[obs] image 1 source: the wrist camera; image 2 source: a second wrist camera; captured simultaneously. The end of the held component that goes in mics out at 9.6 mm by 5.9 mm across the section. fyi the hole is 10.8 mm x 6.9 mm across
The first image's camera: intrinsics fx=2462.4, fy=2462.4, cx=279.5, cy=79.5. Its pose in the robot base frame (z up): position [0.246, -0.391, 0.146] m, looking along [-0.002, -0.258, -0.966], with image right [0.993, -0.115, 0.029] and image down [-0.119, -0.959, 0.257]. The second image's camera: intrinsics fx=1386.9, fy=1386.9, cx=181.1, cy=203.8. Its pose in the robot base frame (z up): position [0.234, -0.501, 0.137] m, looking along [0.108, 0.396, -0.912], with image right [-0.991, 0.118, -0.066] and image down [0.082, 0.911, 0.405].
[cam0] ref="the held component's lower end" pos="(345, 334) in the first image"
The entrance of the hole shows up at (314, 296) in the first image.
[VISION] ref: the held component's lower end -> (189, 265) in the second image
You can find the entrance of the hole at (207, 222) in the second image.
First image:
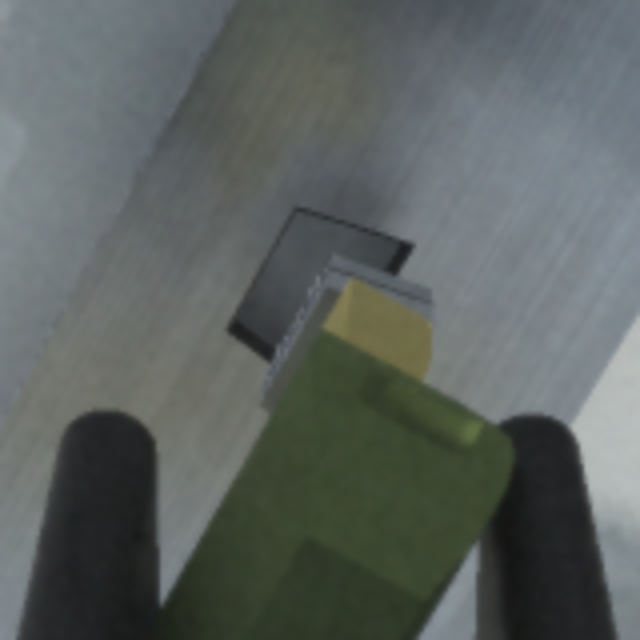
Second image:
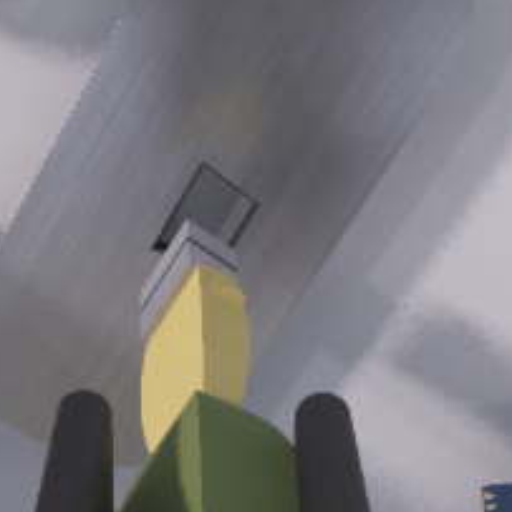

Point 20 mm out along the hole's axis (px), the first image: (331, 426)
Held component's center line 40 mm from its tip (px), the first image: (318, 574)
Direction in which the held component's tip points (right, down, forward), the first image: [0.05, -0.14, 0.99]
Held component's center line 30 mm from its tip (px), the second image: (198, 468)
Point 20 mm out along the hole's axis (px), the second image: (197, 314)
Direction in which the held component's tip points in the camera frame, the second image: [-0.02, -0.51, 0.86]
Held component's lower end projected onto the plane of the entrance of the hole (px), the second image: (194, 229)
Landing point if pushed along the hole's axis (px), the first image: (337, 284)

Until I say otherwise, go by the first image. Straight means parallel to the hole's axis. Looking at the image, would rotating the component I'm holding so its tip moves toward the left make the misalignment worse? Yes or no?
No

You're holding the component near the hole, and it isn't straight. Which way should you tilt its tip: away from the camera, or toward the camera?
toward

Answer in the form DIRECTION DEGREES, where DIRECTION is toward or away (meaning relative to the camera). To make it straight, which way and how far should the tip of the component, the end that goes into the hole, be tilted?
toward 7

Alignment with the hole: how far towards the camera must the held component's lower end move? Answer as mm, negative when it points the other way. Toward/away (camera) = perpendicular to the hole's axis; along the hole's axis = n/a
-0.6

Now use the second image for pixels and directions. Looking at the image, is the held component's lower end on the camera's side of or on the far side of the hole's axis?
Far side

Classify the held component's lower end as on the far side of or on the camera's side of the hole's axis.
Far side

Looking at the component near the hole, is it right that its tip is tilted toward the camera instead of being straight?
Yes
